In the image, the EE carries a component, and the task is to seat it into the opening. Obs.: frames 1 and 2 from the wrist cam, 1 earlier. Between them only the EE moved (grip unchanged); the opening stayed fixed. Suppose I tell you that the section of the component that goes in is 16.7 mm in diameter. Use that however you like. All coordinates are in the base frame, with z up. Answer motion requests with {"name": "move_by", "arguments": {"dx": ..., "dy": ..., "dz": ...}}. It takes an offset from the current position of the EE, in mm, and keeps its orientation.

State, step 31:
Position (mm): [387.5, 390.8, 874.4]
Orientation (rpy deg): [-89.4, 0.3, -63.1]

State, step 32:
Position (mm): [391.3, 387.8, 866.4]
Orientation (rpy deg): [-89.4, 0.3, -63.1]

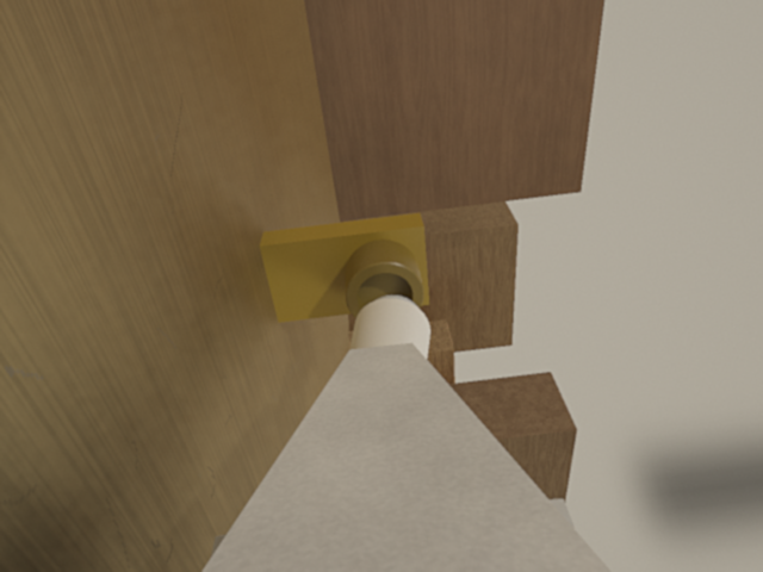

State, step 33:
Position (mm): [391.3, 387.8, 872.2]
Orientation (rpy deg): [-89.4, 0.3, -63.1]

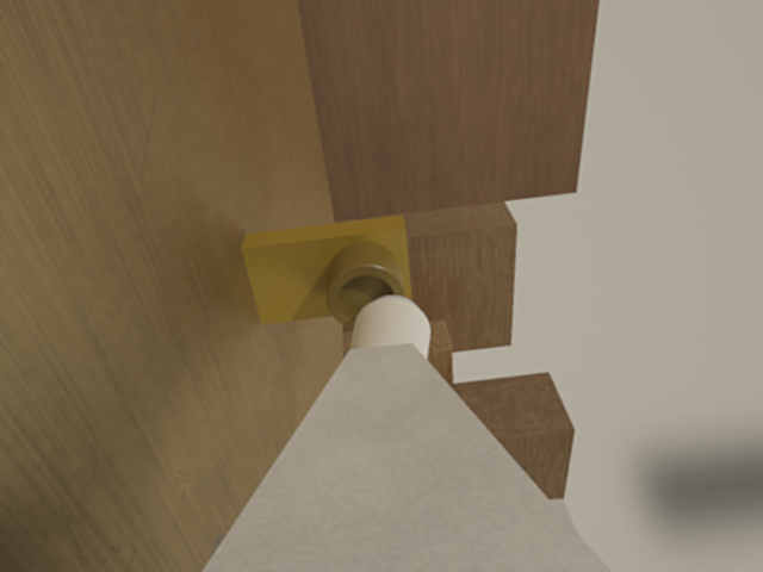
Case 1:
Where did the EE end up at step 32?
[391.3, 387.8, 866.4]
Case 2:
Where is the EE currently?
[391.3, 387.8, 872.2]
